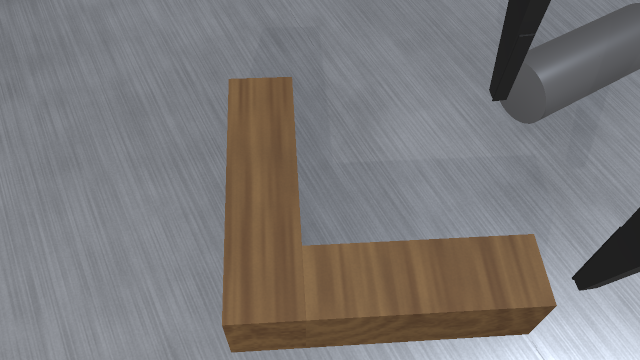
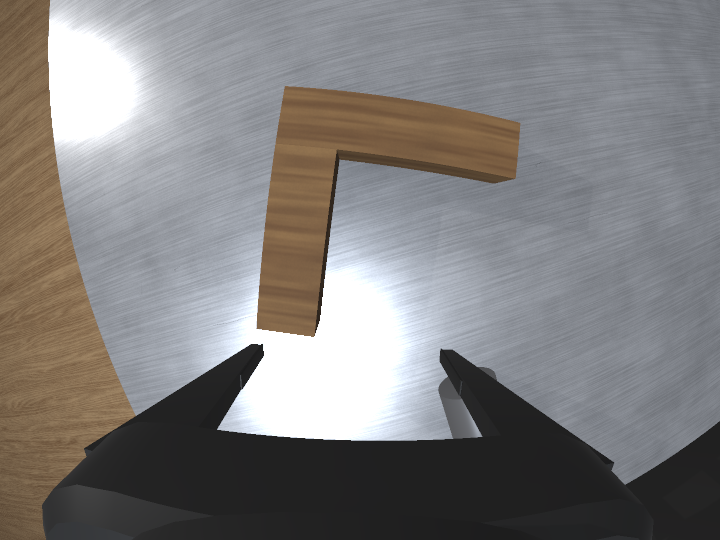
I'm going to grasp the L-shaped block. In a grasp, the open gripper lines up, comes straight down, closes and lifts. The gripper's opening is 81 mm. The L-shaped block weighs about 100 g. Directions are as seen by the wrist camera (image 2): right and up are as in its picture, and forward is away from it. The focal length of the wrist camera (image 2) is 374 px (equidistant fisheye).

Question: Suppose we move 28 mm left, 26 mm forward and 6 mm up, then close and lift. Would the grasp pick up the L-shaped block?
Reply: No

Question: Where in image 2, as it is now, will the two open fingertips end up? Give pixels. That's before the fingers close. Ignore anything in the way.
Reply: (225, 327) and (376, 334)

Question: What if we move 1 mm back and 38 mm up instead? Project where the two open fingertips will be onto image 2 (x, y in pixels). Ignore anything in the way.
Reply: (261, 266) and (441, 271)
